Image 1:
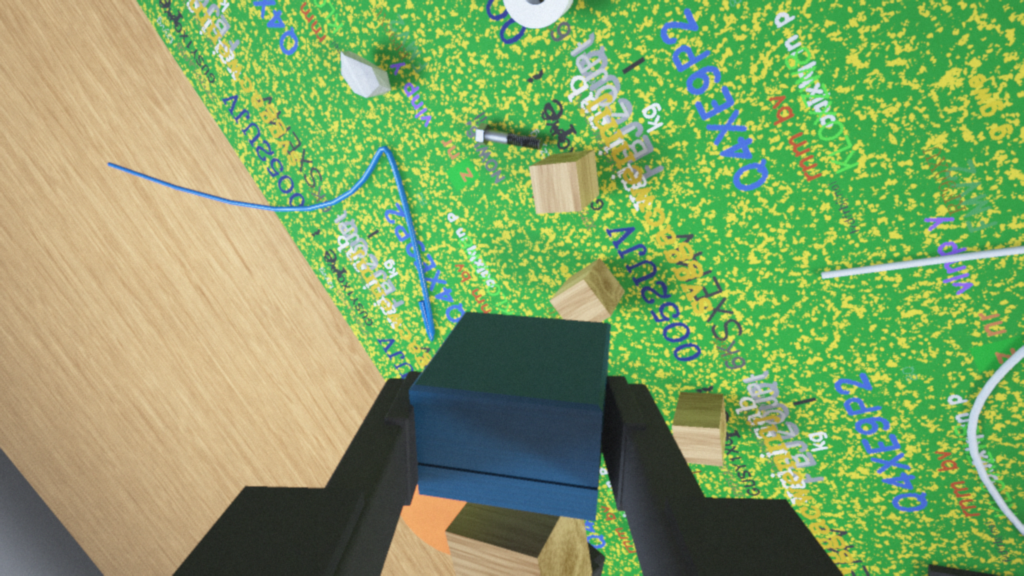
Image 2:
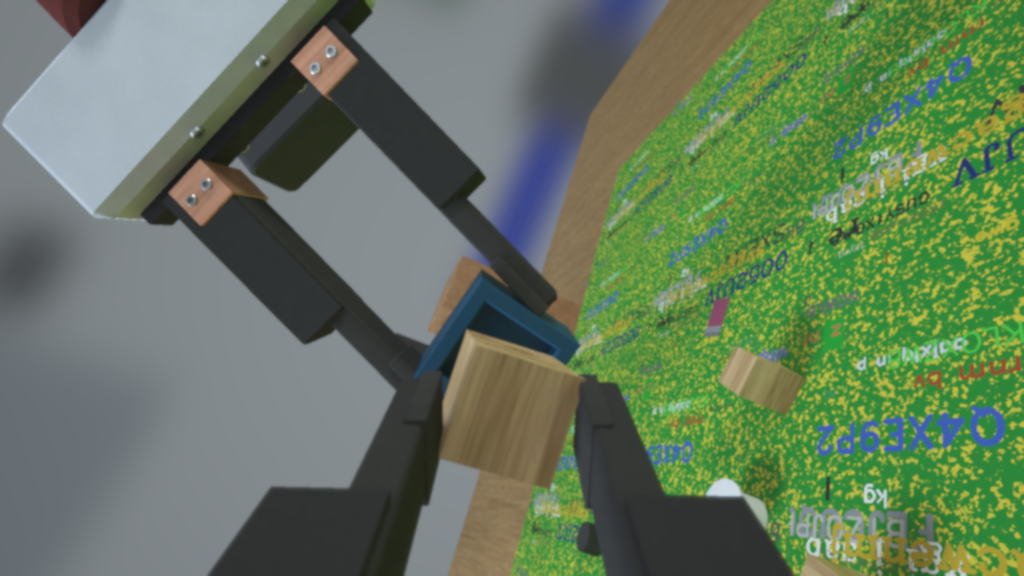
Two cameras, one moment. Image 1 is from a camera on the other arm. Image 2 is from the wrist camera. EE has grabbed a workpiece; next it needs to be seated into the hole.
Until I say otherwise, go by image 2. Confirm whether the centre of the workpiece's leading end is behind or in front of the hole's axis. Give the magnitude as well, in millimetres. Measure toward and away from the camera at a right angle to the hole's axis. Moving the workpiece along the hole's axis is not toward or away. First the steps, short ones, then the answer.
Image 2: leading end at (495, 385), hole at (497, 361)
Image 1: leading end at (513, 506), hole at (521, 451)
Let g be the gap along the axis, d the offset away from image 2's camera, and s the offset to the right in image 2
s ≈ -1.6 mm
In image 2 it looks 7.5 mm out along the axis: 0.29 g + 0.96 d + 0.01 s = 7.5
In image 1 it looks 15.3 mm out along the axis: 0.78 g - 0.49 d - 0.39 s = 15.3
Solving: g = 19.9 mm, d = 1.8 mm
Answer: behind, 1.8 mm

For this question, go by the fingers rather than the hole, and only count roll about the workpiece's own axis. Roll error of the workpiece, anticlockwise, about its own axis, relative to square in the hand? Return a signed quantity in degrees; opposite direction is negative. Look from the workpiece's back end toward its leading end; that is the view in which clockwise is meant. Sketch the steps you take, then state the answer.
Across its leading end, its midline runs from (481, 429) to (509, 342)
Square in the fingers, that would run from (494, 430) to (496, 340)
So it's rolled about 17° clockwise
Answer: -17

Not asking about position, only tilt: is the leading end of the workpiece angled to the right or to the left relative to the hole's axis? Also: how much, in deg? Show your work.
Leading end at (495, 385)
30 mm back along its center line: (508, 408)
If it were straight, that would be at (498, 423)
The difference has a component of 10.9 px to the right
At about 3.75 px/mm, that's 10.9 / 3.75 = 2.9 mm
Its back end leans asin(2.9 / 30) = 6° that way, so its leading end points to the left
Answer: left, 6 deg

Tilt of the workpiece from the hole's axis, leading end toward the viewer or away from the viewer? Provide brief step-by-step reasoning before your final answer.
Leading end at (495, 385)
30 mm back along its center line: (508, 408)
If it were straight, that would be at (498, 423)
The difference has a component of 13.4 px toward the viewer
At about 3.56 px/mm, that's 13.4 / 3.56 = 3.8 mm
Its back end leans asin(3.8 / 30) = 7° that way, so its leading end points away from the viewer
Answer: away

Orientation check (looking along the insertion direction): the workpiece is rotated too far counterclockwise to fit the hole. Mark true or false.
True

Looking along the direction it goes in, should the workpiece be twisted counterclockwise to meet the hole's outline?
No.

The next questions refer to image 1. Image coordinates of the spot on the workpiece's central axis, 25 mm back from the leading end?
(526, 572)

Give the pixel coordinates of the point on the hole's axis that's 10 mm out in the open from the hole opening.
(521, 480)

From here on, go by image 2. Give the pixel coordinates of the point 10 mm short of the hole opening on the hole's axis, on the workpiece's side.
(498, 370)

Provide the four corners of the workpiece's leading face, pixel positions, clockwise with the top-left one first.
(466, 329), (551, 356), (523, 441), (438, 416)

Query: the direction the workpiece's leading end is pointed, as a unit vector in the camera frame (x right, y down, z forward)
[-0.14, -0.02, 0.99]

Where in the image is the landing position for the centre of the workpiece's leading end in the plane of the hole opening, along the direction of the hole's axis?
(493, 367)

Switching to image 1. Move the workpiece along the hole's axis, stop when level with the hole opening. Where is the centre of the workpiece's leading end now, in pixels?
(512, 450)
